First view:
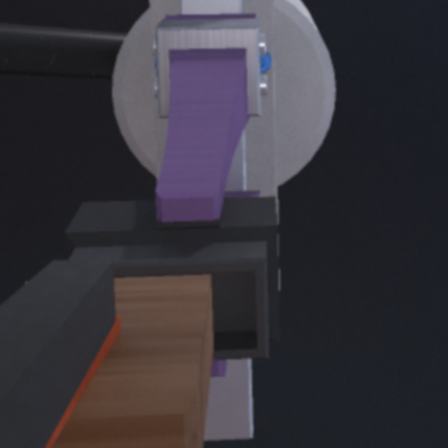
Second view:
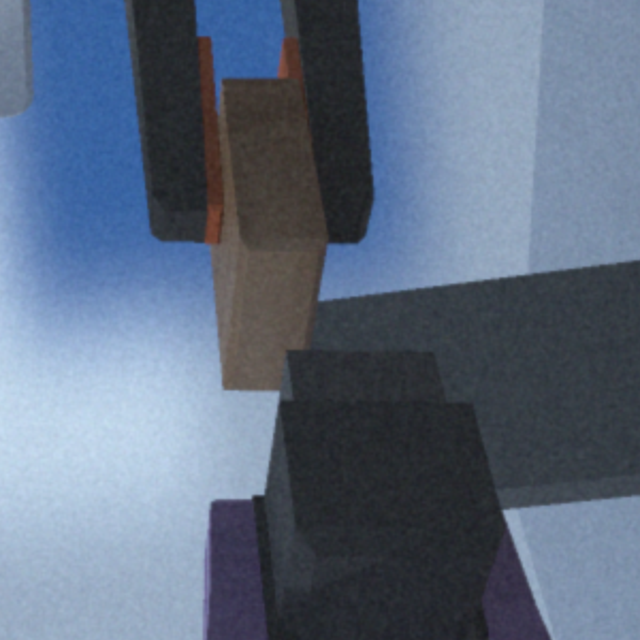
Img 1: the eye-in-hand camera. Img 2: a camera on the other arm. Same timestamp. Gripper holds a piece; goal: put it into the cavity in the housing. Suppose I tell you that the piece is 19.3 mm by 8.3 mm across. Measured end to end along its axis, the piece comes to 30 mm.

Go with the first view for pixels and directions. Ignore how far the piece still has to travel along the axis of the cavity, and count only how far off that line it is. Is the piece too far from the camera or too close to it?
Too close to the camera, by 4 mm.
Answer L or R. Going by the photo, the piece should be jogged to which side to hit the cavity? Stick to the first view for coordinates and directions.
R
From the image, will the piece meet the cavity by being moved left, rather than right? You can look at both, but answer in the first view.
No
